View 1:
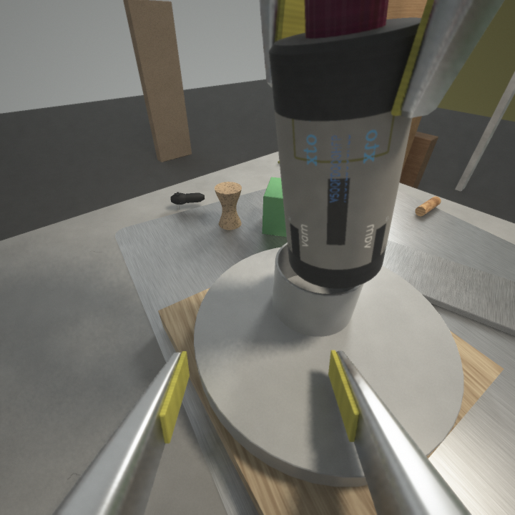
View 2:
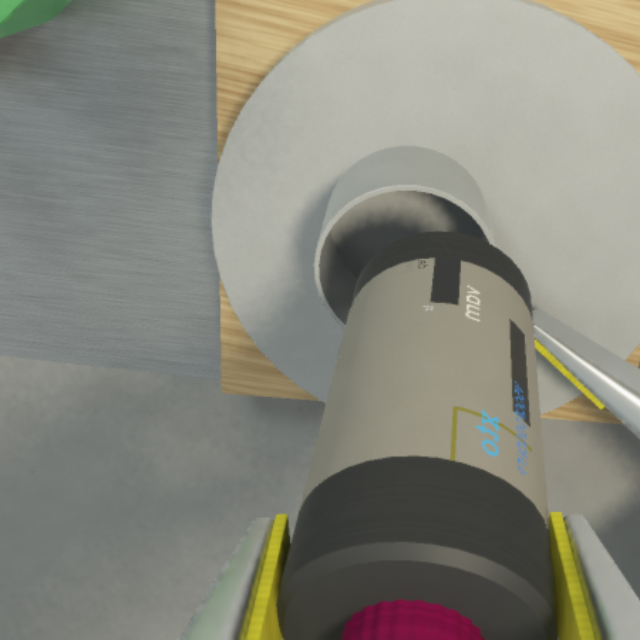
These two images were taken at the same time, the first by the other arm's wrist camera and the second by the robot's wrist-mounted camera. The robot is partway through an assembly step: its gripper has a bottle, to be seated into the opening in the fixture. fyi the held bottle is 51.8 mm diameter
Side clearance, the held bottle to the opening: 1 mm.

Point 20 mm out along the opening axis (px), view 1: (325, 236)
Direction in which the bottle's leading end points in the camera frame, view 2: [0.08, -0.55, 0.83]

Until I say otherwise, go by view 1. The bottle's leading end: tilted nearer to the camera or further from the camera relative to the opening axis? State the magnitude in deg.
Further, 4°

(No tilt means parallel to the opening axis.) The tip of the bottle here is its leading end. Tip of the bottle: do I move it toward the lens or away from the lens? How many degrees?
Toward the lens, 4°

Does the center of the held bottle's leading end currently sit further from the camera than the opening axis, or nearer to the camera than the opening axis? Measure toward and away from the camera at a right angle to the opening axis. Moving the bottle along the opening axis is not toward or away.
Nearer

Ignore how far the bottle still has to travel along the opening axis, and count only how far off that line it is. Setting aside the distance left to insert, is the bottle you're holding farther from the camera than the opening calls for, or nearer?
Nearer
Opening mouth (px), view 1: (320, 262)
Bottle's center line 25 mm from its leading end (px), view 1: (335, 221)
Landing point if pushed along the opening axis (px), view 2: (440, 282)
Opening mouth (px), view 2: (406, 272)
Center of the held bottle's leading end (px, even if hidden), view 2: (442, 303)
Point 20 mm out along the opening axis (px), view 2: (406, 304)
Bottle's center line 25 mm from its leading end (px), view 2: (437, 359)
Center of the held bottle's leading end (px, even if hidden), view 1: (334, 257)

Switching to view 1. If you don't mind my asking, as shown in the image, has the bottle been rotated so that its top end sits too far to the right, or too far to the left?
Its top end sits 8° too far to the left.

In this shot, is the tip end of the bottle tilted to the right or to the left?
It's tilted to the right.
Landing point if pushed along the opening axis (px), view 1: (329, 273)

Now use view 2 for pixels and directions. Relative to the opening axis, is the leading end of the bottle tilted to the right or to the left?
Right

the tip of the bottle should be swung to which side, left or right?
left

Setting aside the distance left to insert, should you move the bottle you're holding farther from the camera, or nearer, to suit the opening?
Nearer

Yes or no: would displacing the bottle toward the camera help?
Yes
